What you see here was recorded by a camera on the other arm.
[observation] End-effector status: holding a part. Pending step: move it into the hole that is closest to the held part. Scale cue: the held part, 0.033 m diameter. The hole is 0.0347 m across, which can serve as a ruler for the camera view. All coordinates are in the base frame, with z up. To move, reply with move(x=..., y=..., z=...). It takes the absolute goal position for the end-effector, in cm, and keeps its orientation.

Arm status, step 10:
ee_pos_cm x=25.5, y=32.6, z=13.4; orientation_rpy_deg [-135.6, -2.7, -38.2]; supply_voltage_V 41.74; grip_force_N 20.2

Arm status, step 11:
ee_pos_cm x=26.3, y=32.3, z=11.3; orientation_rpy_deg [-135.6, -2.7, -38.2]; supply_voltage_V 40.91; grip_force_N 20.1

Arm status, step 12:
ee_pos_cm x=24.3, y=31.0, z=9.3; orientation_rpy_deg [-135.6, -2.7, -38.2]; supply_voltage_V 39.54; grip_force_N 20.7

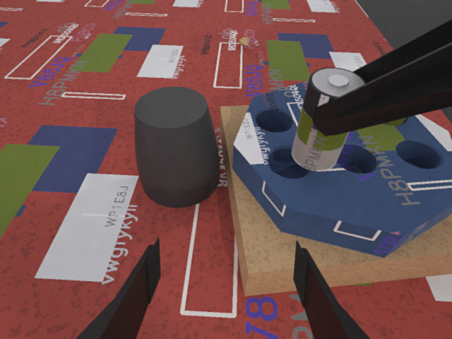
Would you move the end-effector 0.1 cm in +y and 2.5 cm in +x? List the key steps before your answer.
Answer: Now at x=24.3, y=31.0, z=9.3
Move by x=2.5, y=0.1, z=0.0
x: 24.3 + 2.5 = 26.8
y: 31.0 + 0.1 = 31.1
z: 9.3 + 0.0 = 9.3
=> move(x=26.8, y=31.1, z=9.3)
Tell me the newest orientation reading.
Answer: [-135.6, -2.7, -38.2]
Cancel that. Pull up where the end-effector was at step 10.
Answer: x=25.5, y=32.6, z=13.4
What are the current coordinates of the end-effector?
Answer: x=24.3, y=31.0, z=9.3
